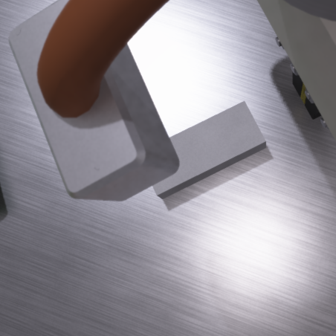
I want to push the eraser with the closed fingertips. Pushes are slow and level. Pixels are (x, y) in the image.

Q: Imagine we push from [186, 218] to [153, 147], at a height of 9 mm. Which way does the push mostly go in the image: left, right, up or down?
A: up

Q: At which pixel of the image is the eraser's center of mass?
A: [203, 150]

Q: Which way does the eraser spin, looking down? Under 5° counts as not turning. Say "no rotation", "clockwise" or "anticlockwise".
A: clockwise
